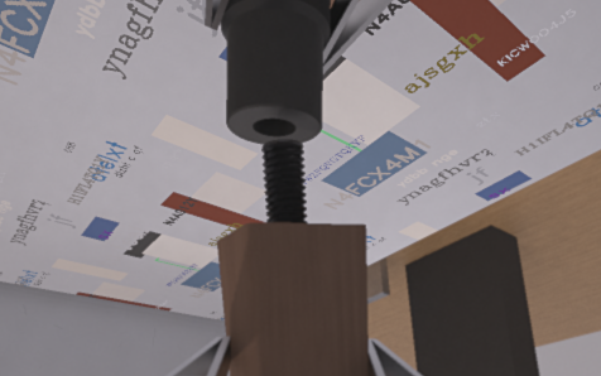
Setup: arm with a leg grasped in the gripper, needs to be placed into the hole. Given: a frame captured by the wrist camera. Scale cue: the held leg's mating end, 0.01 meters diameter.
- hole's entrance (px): [274, 127]
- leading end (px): [282, 145]
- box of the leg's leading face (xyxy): [261, 138, 303, 151]
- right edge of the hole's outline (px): [296, 128]
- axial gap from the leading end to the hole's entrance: 6.3 mm
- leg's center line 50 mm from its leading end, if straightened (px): [279, 362]
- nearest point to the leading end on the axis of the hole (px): [274, 154]
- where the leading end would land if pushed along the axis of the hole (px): [282, 117]

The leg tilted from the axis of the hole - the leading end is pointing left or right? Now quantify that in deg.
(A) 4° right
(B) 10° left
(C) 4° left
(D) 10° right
C

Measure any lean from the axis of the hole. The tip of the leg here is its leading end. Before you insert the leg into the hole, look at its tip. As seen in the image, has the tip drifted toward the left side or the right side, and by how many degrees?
The left side, 4 degrees

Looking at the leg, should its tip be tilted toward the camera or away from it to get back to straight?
away

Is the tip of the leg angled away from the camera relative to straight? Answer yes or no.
no

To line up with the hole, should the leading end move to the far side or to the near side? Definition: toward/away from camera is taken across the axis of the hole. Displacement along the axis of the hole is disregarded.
far side

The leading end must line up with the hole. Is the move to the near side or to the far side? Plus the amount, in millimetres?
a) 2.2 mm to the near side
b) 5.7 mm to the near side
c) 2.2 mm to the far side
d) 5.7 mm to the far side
d
